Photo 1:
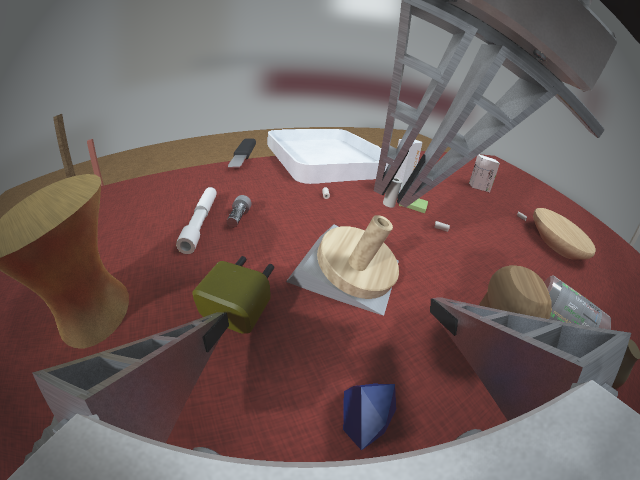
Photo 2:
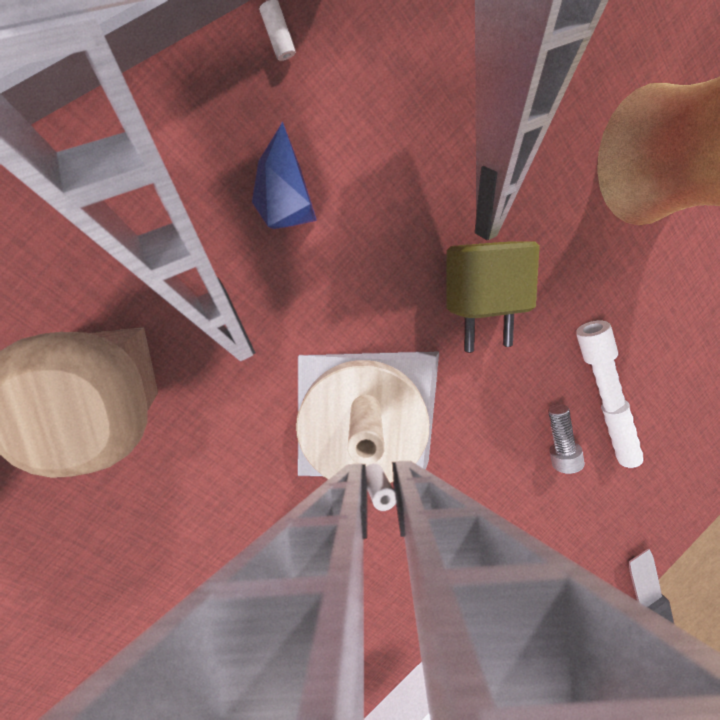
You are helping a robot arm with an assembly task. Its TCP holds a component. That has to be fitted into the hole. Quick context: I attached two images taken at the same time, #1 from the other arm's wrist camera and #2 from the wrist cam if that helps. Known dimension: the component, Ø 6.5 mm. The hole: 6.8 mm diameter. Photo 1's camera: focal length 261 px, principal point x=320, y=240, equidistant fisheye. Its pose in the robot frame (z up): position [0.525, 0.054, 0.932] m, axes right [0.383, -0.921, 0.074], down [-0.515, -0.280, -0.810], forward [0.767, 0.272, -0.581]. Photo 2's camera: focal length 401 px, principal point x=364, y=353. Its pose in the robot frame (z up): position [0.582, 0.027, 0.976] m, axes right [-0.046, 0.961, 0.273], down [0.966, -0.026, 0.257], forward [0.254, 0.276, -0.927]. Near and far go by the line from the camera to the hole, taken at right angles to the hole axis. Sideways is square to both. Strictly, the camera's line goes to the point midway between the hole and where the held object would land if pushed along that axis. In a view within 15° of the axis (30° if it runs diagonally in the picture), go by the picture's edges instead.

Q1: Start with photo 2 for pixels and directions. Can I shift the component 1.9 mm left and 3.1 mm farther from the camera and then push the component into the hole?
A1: Not yet. That move goes the wrong way. Tilt the component's tail end 12° left, pivoting on its tip. Shift the component 1.9 mm left and 3.1 mm closer to the camera. Then push it straight in.
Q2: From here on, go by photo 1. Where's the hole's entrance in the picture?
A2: x=383, y=222
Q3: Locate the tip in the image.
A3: x=388, y=204
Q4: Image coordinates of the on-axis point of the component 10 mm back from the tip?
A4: x=393, y=187
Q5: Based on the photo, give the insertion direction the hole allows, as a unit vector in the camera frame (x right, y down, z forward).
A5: [-0.32, 0.70, 0.63]
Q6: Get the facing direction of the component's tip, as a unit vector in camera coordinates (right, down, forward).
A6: [-0.12, 0.77, 0.62]
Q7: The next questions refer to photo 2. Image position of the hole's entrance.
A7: x=366, y=448
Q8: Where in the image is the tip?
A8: x=372, y=473
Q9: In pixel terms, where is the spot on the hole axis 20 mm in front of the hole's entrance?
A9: x=366, y=484
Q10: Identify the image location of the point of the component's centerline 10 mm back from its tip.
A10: x=381, y=491
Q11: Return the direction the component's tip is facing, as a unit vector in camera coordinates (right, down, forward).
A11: [-0.22, -0.22, 0.95]
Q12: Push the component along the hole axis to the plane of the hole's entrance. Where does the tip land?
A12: x=372, y=457
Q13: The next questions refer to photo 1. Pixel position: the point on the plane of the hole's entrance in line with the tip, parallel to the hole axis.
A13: x=380, y=217
